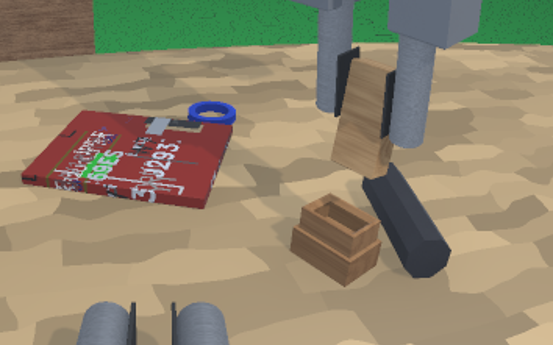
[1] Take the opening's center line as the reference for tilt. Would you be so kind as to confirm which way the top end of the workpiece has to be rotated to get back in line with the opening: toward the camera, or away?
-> Toward
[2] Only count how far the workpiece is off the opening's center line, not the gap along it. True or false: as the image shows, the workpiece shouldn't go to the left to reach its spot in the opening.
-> False
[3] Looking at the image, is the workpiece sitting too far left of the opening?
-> No
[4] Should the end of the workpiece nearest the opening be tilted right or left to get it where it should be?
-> right
